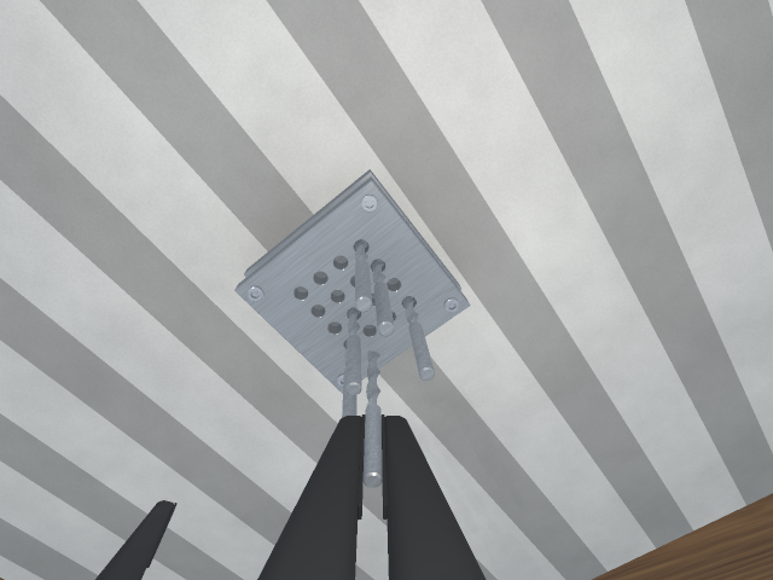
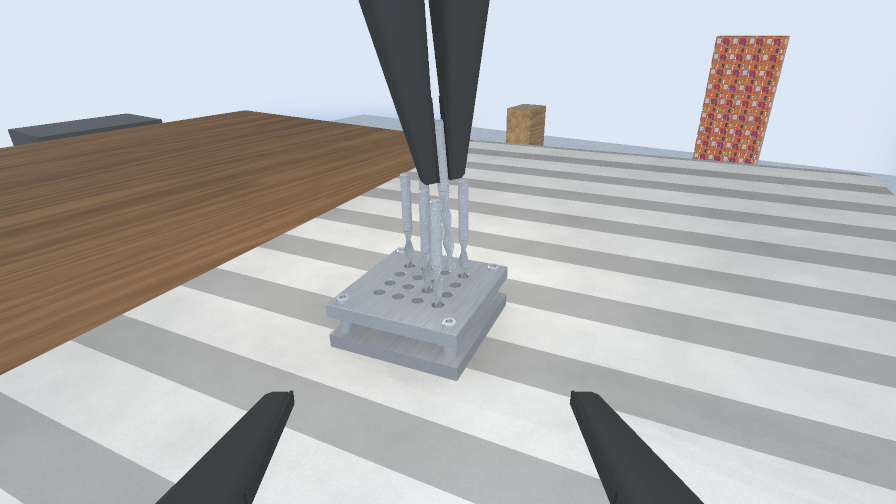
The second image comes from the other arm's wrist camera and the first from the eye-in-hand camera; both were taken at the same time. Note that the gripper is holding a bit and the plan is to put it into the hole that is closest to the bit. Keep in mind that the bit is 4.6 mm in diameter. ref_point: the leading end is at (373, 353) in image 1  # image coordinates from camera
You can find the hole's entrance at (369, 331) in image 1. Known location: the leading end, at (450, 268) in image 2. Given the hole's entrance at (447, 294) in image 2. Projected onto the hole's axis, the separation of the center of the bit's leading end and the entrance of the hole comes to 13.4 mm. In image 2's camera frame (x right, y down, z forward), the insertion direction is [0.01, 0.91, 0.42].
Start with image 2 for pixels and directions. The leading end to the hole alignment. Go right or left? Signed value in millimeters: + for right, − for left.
-1.8
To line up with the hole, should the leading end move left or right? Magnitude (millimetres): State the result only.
1.8 mm left
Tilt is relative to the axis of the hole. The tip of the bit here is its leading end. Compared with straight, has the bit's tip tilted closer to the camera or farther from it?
Closer to the camera.
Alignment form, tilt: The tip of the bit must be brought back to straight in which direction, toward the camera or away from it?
The tip must be brought back 2.8° away from the camera.
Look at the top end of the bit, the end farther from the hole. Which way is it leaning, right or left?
Left
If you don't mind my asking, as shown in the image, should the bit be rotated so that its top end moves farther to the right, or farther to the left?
Its top end should move 4.2° farther to the right.
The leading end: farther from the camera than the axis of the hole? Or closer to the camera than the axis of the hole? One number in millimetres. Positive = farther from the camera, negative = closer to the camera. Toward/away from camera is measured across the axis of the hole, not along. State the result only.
-1.1
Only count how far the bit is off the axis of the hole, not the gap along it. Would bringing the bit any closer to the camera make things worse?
Yes
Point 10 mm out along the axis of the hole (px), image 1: (370, 344)
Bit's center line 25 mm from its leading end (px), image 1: (373, 392)
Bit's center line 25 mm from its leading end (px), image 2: (445, 212)
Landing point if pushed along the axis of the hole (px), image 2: (451, 295)
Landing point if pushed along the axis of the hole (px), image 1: (372, 335)
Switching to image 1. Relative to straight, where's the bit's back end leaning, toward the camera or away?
It's leaning toward the camera.
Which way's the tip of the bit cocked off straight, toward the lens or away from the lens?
Away
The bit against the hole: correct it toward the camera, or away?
toward the camera
